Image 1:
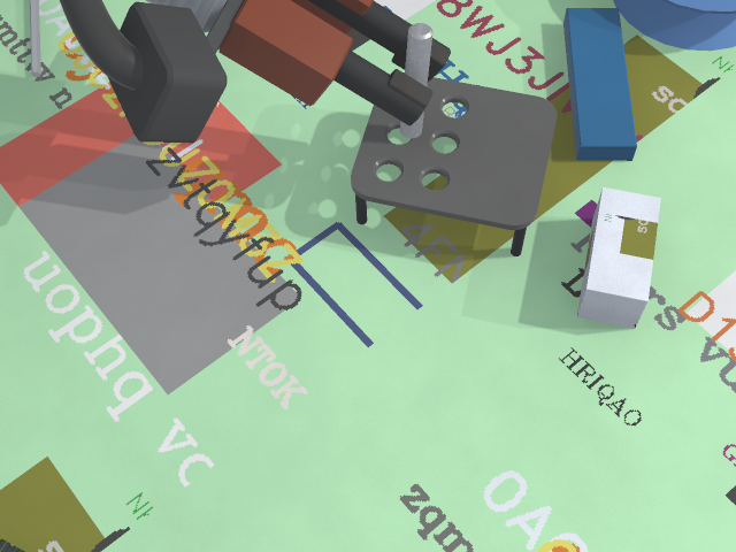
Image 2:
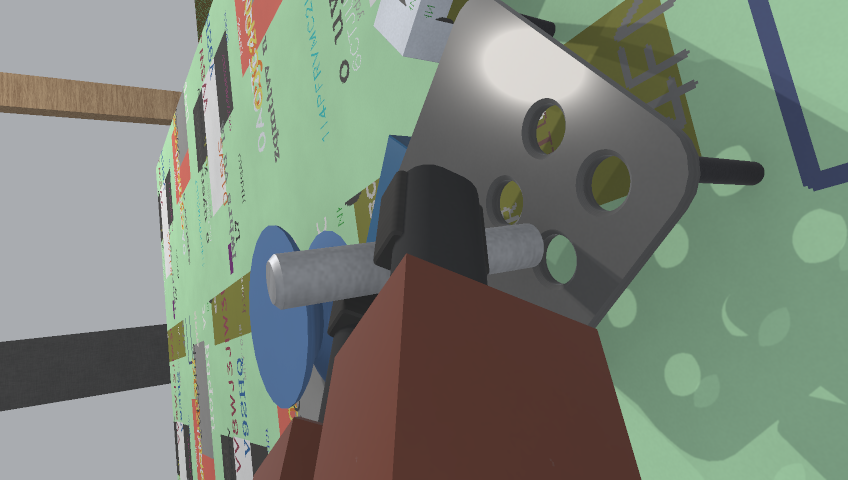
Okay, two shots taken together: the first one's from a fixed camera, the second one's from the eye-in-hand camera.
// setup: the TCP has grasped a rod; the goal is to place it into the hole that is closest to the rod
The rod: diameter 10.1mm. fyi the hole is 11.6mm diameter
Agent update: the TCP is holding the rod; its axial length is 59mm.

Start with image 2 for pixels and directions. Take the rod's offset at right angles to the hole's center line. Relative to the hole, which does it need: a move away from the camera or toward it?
toward
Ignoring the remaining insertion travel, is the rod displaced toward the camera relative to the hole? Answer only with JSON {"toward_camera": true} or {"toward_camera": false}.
{"toward_camera": false}
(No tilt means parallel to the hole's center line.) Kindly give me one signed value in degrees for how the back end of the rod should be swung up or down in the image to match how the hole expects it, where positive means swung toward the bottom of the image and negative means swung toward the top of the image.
-4.1°
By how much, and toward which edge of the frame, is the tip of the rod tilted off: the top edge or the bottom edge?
4.1° toward the top edge
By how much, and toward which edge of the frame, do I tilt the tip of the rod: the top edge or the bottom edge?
4.1° toward the bottom edge
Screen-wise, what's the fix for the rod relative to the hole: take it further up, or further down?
Take it further down on the screen.
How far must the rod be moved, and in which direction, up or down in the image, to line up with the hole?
3.7 mm down
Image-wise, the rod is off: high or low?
High
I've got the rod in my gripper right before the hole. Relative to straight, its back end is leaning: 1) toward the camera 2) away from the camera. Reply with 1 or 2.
2
